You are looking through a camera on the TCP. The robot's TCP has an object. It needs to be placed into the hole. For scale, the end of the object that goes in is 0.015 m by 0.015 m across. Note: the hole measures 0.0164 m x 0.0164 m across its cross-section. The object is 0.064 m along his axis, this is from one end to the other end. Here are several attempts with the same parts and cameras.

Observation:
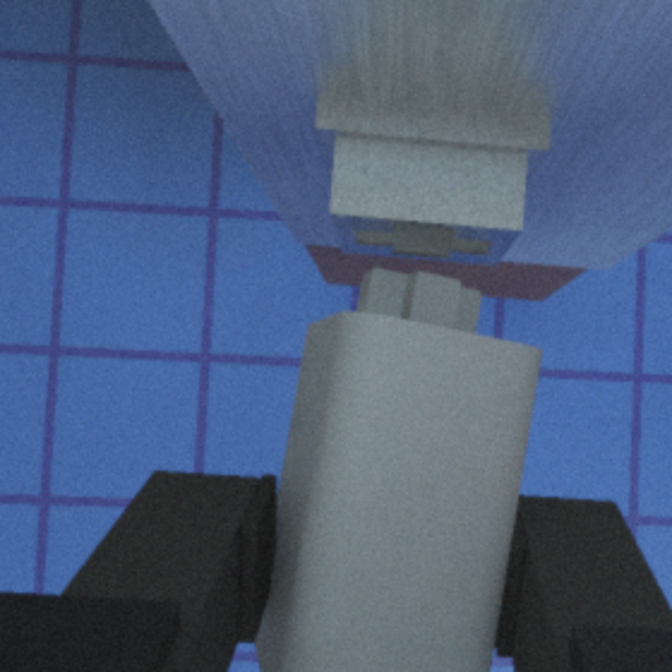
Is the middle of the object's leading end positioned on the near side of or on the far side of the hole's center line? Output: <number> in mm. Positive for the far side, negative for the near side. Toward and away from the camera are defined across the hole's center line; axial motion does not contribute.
7.2
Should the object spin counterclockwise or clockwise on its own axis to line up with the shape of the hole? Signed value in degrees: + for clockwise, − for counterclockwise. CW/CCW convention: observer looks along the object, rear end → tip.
-15
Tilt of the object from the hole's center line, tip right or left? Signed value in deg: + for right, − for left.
5
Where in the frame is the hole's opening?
(423, 242)
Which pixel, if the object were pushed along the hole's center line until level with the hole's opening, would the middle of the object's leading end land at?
(424, 254)

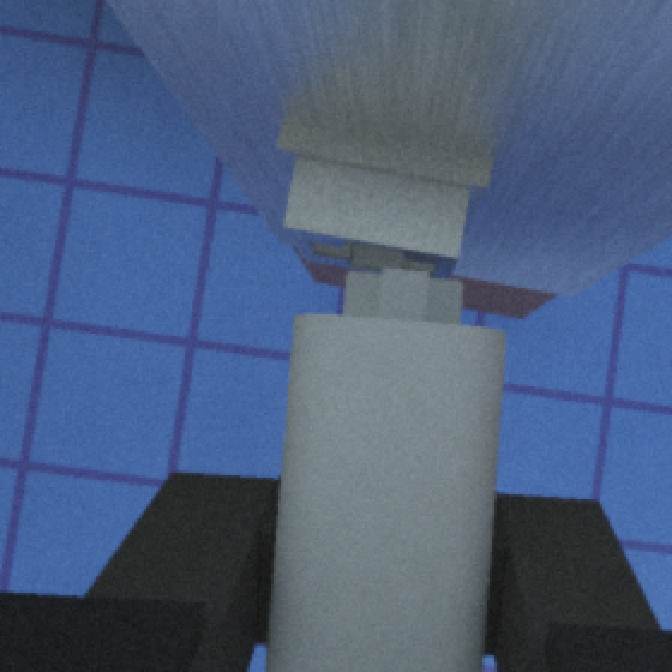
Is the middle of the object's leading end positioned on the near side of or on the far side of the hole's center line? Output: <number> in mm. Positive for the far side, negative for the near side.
-1.2
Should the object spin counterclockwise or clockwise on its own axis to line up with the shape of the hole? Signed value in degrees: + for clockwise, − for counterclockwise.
0
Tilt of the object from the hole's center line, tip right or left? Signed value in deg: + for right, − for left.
-5
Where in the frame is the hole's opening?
(373, 259)
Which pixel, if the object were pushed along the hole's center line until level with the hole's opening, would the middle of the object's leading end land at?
(407, 264)
